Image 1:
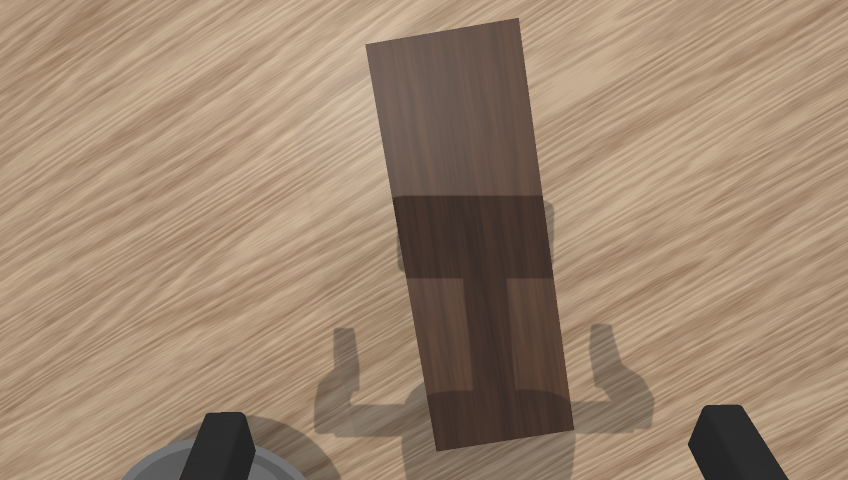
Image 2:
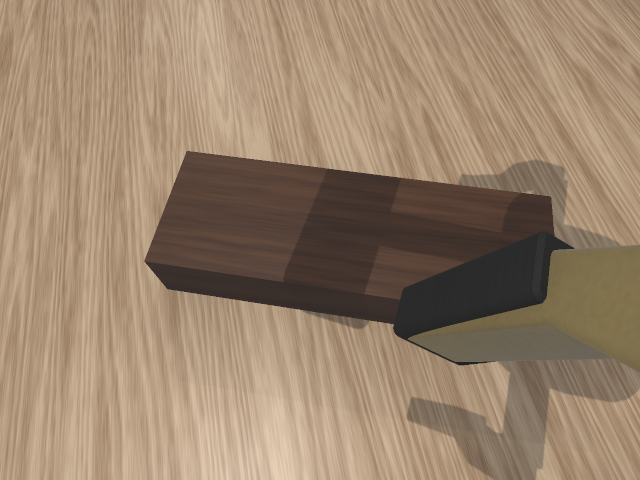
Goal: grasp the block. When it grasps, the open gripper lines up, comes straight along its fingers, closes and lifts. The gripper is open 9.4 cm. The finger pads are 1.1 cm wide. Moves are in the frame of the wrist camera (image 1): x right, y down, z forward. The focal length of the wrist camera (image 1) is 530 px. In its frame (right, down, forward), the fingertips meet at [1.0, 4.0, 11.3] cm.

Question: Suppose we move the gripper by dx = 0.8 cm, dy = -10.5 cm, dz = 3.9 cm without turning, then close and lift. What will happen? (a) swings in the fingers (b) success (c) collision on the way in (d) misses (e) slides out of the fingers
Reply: d
